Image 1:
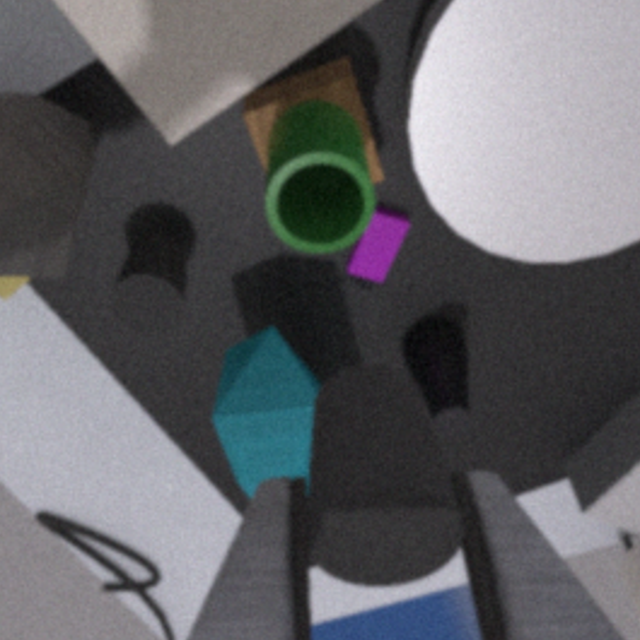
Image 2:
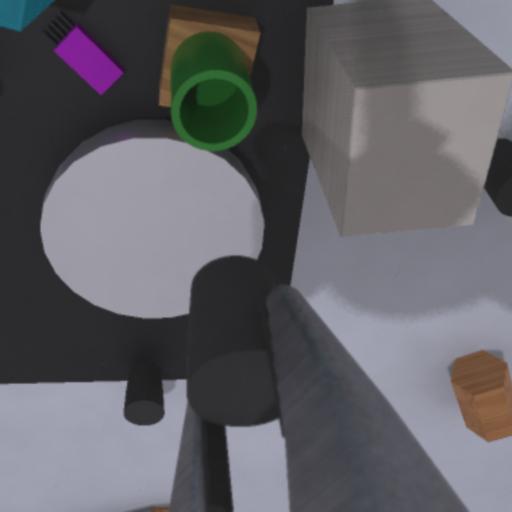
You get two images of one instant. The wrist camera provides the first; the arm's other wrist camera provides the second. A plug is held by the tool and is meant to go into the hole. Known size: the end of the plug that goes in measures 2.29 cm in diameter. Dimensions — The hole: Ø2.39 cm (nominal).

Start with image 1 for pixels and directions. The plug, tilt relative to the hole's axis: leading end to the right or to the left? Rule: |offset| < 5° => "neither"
neither

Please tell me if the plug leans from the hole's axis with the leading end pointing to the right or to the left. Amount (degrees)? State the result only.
0°

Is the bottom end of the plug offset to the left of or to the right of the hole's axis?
Right

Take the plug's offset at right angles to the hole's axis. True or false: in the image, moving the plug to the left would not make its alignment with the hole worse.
True
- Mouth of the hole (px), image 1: x=320, y=205
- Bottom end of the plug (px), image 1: x=368, y=406
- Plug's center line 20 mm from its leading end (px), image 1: x=378, y=485
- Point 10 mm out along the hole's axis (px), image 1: x=322, y=222
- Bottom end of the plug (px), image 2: x=232, y=287
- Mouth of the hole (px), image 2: x=214, y=112
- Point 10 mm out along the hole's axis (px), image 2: x=216, y=125
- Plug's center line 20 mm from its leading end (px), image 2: x=240, y=349
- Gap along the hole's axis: 84.8 mm
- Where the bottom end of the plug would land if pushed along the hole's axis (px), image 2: x=210, y=127
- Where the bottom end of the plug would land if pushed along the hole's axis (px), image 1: x=340, y=198

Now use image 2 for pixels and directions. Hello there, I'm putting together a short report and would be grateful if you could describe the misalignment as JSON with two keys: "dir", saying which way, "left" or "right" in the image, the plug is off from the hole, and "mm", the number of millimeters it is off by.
{"dir": "left", "mm": 1.8}

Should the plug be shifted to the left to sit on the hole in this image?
No
